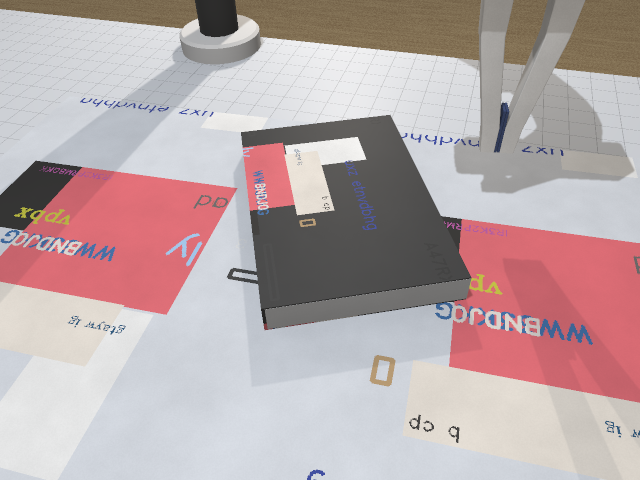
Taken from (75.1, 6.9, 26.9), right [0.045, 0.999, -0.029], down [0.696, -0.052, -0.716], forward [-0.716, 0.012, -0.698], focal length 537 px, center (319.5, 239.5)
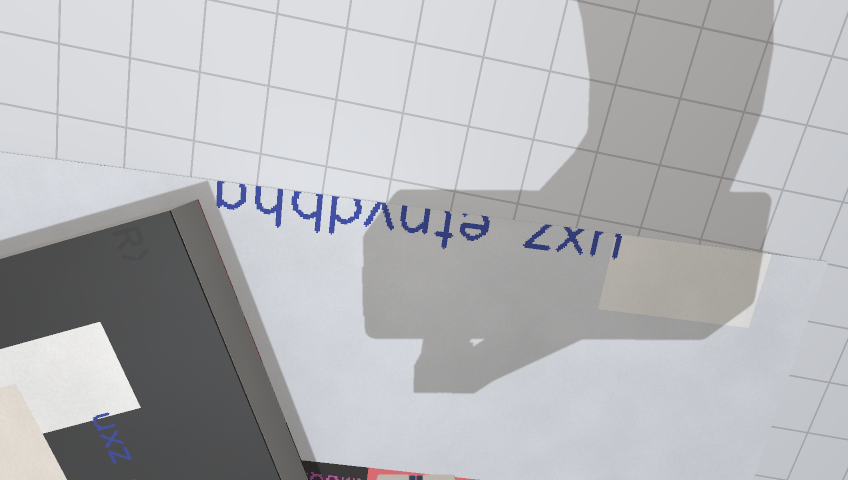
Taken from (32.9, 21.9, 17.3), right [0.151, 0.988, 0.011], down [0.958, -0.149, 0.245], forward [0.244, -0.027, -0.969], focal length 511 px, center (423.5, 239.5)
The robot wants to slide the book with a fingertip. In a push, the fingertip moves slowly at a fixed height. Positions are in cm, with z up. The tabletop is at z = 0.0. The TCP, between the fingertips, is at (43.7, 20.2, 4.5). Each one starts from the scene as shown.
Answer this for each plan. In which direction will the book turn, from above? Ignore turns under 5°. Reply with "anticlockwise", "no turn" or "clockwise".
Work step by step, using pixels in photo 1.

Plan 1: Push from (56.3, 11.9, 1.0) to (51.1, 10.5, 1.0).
Center of mass: (338, 204)
Path: (404, 327) to (370, 263)
The line of the push goes through the center of mass.
That leaves almost no lever to turn it.
Answer: no turn

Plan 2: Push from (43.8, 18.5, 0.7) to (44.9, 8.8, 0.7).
Center of mass: (338, 204)
Path: (464, 190) to (337, 207)
The line of the push goes through the center of mass.
That leaves almost no lever to turn it.
Answer: no turn

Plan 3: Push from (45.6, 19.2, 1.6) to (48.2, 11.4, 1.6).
Center of mass: (338, 204)
Path: (481, 196) to (379, 227)
Looking along the push, its line passes 3.9 cm left of the center of mass.
Pushing on the left turns it clockwise.
Answer: clockwise

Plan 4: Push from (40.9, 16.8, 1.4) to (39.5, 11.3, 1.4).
Center of mass: (338, 204)
Path: (435, 162) to (364, 154)
Looking along the push, its line passes 5.9 cm right of the center of mass.
Pushing on the right turns it counterclockwise.
Answer: anticlockwise

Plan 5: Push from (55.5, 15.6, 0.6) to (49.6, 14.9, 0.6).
Center of mass: (338, 204)
Path: (462, 316) to (431, 248)
Looking along the push, its line passes 5.5 cm right of the center of mass.
Pushing on the right turns it counterclockwise.
Answer: anticlockwise

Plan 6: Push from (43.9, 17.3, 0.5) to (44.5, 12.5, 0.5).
Center of mass: (338, 204)
Path: (448, 195) to (387, 203)
The line of the push goes through the center of mass.
That leaves almost no lever to turn it.
Answer: no turn
